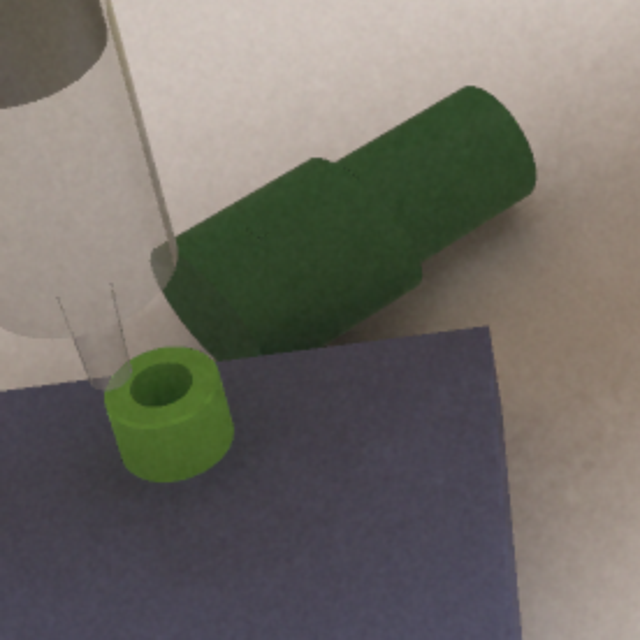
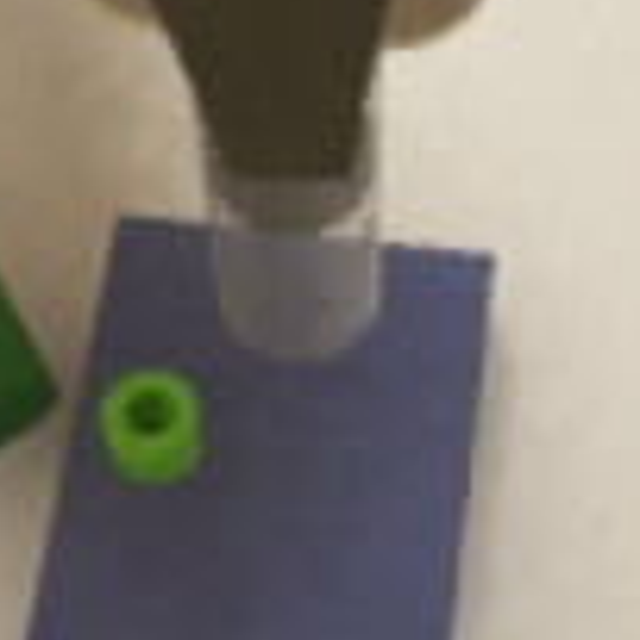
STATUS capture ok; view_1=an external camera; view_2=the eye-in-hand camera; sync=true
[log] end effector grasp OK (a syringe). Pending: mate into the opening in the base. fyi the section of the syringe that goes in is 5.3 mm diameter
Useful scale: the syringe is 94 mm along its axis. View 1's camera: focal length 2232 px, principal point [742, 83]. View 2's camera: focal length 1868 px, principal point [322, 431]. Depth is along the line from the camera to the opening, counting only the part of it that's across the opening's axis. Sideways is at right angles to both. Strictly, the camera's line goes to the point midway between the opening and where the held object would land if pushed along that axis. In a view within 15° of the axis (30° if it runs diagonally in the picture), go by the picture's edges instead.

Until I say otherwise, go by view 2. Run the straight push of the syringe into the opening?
Not yet. Move the syringe 21 mm left and 5 mm farther from the camera. Then push it straight in.
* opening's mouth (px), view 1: [161, 384]
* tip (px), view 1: [110, 375]
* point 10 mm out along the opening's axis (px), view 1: [143, 322]
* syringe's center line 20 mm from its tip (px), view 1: [65, 228]
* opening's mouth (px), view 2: [149, 412]
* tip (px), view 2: [302, 347]
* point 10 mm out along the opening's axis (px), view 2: [142, 380]
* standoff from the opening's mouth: 24 mm
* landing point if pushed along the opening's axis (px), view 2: [307, 425]
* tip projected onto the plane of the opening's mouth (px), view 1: [157, 528]
